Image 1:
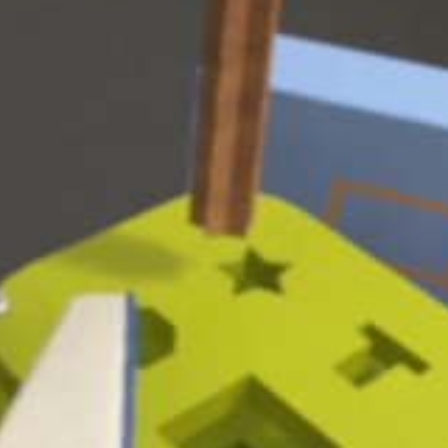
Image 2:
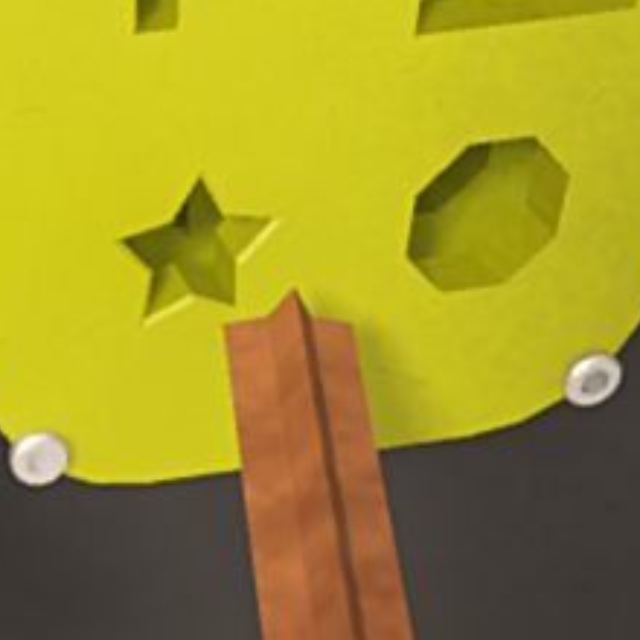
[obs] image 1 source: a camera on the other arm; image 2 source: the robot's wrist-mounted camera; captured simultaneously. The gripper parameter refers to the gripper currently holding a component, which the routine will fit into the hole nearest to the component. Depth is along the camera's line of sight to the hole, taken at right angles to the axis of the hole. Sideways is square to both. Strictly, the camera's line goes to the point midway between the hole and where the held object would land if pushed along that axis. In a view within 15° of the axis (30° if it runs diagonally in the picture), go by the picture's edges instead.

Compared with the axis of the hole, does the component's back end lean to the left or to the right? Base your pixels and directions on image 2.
left

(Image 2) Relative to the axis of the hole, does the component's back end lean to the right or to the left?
left

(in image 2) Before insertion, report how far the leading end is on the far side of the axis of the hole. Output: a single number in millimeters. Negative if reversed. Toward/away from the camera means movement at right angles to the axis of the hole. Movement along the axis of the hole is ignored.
5.6

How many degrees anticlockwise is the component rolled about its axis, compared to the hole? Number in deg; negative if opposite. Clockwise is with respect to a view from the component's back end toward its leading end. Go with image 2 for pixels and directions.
-1
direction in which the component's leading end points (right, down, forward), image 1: [-0.07, 0.92, 0.40]
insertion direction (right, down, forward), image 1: [-0.05, 0.77, 0.64]
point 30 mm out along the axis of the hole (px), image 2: [316, 448]
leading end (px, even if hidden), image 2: [282, 335]
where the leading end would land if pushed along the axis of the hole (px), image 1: [216, 272]
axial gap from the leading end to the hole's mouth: 8.8 mm

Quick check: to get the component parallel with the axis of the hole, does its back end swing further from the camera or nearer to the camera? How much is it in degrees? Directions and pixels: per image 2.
4° nearer

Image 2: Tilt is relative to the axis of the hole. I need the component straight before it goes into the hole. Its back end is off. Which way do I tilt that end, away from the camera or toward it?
Toward the camera.
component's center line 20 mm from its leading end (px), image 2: [311, 513]
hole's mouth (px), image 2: [196, 256]
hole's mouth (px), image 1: [253, 271]
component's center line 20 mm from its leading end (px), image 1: [234, 106]
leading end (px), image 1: [222, 229]
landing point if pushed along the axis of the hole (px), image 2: [249, 284]

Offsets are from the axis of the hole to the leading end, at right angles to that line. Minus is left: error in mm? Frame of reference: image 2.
2.5 mm

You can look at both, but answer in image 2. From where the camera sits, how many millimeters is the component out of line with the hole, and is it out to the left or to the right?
2.5 mm, to the right
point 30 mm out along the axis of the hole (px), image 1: [277, 113]

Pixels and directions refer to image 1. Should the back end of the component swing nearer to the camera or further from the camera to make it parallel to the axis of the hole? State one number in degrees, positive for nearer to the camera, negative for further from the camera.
16

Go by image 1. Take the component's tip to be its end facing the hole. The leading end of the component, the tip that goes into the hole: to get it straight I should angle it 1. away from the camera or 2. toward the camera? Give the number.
1
